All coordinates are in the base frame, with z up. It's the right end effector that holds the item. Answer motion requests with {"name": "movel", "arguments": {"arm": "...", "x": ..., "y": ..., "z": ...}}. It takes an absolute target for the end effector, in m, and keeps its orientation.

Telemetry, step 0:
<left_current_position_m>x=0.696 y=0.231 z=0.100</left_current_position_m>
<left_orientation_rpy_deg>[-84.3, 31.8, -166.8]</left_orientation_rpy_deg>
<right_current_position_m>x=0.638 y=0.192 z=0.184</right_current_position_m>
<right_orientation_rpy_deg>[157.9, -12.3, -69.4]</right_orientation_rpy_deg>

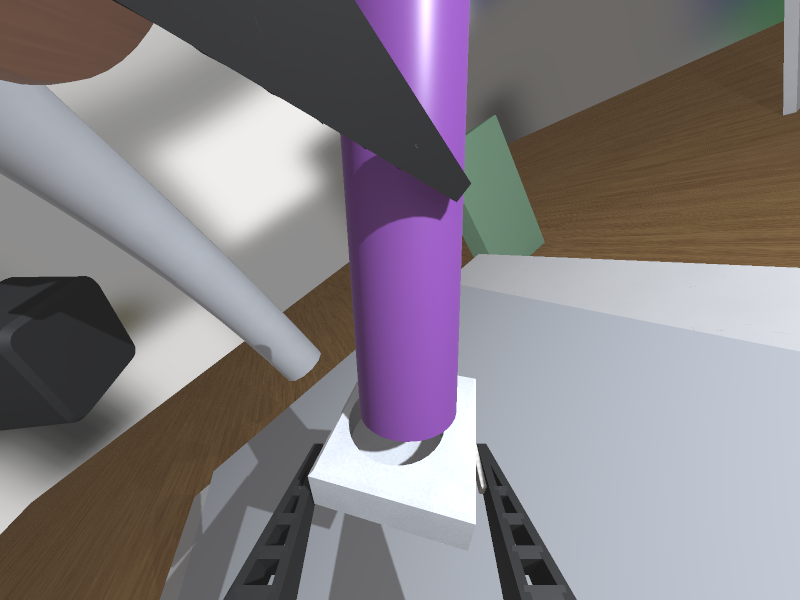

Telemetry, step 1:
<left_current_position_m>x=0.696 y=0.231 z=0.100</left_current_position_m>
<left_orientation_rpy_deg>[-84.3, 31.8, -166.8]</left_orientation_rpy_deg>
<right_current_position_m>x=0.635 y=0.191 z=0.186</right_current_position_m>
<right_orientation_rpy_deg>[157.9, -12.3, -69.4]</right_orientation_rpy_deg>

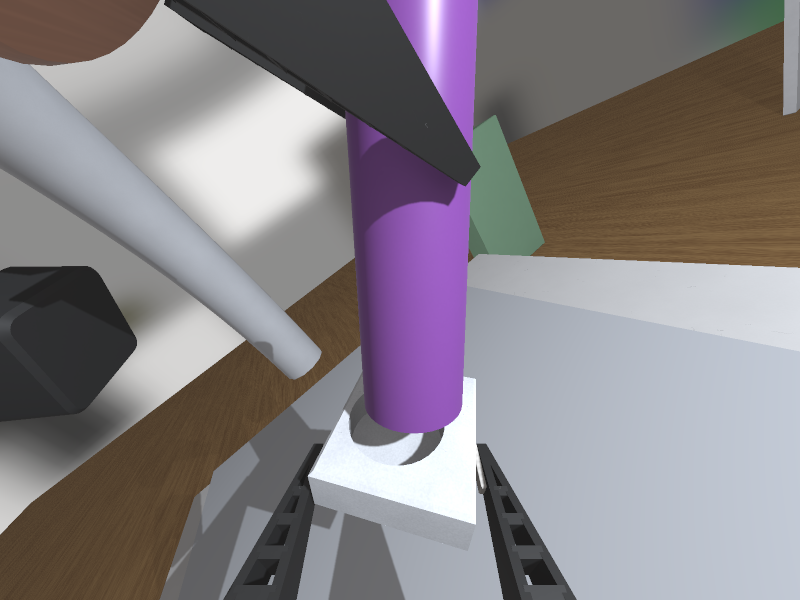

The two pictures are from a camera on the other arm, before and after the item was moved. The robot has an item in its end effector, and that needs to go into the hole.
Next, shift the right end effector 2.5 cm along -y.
{"name": "movel", "arguments": {"arm": "right", "x": 0.635, "y": 0.166, "z": 0.186}}
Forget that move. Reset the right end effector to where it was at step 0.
{"name": "movel", "arguments": {"arm": "right", "x": 0.638, "y": 0.192, "z": 0.184}}
